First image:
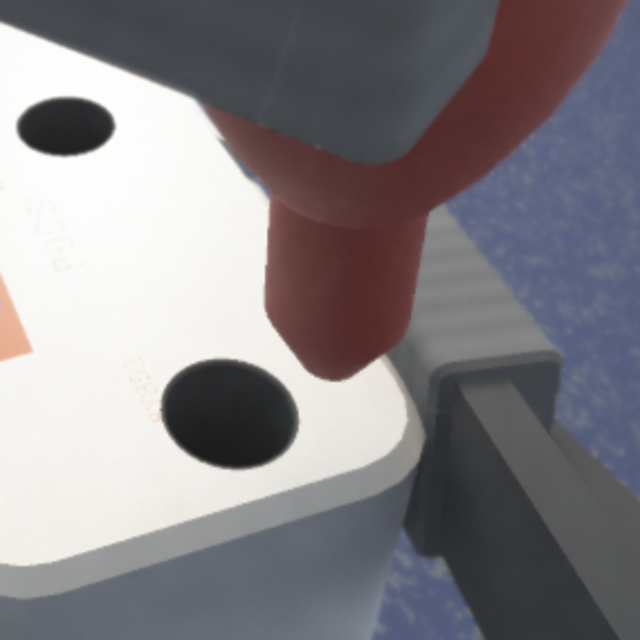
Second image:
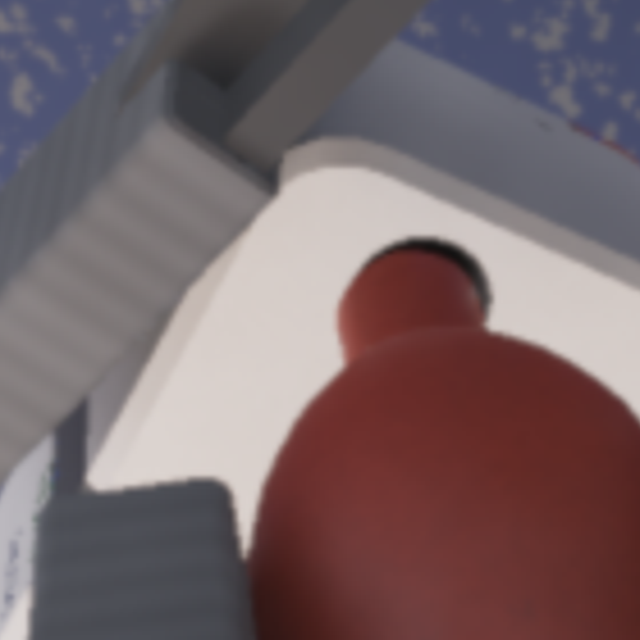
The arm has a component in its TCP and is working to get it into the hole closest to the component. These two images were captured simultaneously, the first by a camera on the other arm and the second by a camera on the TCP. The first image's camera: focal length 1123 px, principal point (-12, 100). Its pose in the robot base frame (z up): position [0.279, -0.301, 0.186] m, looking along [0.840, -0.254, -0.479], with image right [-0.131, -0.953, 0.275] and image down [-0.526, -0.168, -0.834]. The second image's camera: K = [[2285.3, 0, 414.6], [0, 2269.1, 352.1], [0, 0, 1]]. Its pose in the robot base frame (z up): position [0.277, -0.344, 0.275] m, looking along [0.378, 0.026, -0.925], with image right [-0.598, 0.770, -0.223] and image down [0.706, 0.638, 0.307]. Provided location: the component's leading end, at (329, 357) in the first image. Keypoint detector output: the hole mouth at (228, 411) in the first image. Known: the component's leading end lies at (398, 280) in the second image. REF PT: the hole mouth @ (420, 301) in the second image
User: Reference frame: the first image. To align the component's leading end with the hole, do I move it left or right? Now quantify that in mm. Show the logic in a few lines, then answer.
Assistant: Tip at (329, 357), hole at (228, 411)
Gap along the axis ≈ 8.4 mm
Pushed straight in, it lands at (316, 437)
Its miss has a component of 90.1 px right
Scale that way ≈ 14.76 px/mm
Offset = 90.1 / 14.76 = 6.1 mm
So: 6.1 mm left
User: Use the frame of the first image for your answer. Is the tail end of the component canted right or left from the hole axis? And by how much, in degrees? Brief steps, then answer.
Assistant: Tip at (329, 357)
10 mm back along its center line: (342, 246)
If it were straight, that would be at (349, 246)
The difference has a component of 6.3 px left
At about 17.58 px/mm, that's 6.3 / 17.58 = 0.4 mm
Its tail end leans asin(0.4 / 10) = 2° that way, so its tip points right
So: 2° left
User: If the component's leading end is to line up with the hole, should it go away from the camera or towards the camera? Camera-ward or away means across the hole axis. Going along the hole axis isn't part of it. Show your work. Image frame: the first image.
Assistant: The first image: tip at (329, 357), hole at (228, 411)
The second image: tip at (398, 280), hole at (420, 301)
Let g be the gap along the axis, d the offset away from the first image's camera, and s the offset to the right in the first image
s ≈ 6.1 mm
In the first image it looks 4.4 mm out along the axis: 0.62 g + 0.78 d - 0.05 s = 4.4
In the second image it looks -1.0 mm across the axis (right is positive): -0.96 d - 0.28 s = -1.0
Solving: g = 8.5 mm, d = -0.7 mm
So: Away
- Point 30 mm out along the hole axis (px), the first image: (261, 69)
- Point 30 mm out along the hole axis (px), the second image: (476, 540)
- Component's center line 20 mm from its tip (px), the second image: (442, 447)
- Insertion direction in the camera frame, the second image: [-0.10, -0.46, 0.88]
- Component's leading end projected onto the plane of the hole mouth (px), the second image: (386, 225)
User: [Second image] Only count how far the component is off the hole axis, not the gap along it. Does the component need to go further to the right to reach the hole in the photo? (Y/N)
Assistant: Y
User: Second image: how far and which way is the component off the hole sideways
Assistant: 1.0 mm left
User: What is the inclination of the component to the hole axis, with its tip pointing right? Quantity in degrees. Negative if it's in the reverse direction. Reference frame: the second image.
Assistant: -1
